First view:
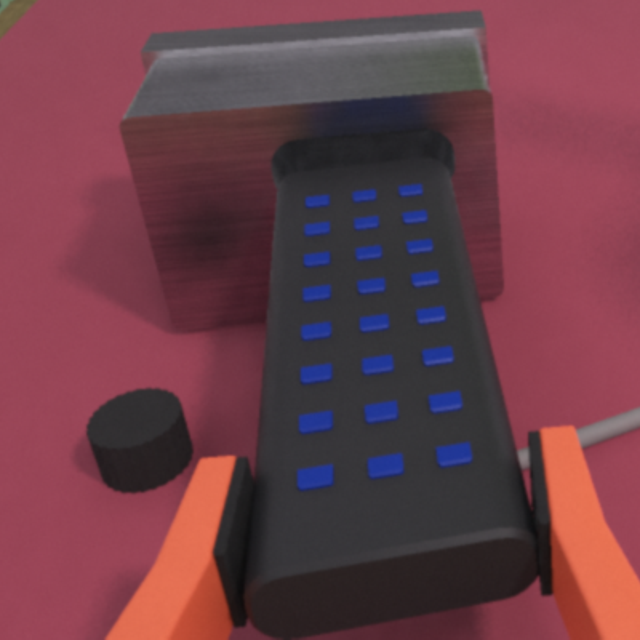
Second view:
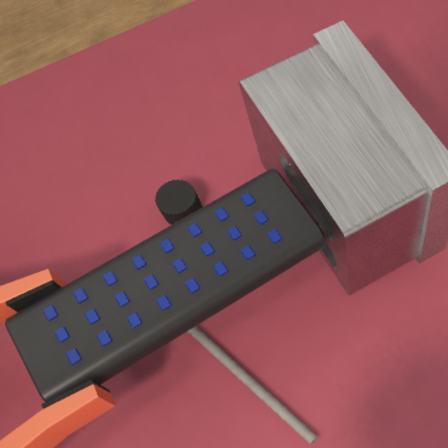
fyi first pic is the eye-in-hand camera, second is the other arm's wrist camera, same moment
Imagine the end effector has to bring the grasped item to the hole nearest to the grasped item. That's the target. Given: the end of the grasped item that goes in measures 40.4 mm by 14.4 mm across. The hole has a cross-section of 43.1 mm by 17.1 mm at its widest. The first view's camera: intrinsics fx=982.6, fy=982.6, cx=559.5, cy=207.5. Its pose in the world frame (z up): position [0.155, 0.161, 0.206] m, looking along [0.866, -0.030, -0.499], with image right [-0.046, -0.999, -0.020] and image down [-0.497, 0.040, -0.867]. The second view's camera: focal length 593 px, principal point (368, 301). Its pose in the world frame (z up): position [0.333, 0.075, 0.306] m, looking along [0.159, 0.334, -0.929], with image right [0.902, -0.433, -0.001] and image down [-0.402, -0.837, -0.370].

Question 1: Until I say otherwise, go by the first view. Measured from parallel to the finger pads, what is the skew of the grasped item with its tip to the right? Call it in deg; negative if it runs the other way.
-6
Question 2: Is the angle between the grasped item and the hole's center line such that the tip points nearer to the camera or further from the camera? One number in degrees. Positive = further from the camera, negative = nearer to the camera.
1
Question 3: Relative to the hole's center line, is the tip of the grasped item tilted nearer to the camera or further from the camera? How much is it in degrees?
Further, 1°
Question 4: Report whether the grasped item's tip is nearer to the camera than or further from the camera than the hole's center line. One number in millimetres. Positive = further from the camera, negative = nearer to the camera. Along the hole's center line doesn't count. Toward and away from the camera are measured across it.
4.5
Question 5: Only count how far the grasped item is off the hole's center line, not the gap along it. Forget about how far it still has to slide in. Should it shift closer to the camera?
Yes
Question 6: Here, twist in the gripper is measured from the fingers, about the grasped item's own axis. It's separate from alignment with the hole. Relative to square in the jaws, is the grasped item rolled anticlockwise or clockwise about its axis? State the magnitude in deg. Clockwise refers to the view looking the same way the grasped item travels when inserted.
0°
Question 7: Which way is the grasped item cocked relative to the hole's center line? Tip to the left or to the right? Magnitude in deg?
Left, 3°
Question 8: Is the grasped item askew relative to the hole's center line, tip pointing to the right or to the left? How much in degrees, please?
Left, 3°
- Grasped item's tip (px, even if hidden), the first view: (365, 189)
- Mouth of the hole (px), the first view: (364, 166)
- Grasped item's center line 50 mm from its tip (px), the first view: (375, 309)
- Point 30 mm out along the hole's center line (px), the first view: (362, 230)
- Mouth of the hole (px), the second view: (306, 196)
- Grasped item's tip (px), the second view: (299, 206)
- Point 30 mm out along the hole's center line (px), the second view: (239, 231)
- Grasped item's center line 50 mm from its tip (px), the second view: (192, 269)
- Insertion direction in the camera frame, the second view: [0.85, -0.49, 0.20]
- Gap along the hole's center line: 3.3 mm
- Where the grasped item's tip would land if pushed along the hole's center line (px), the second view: (306, 202)
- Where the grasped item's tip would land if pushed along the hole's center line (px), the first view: (365, 183)
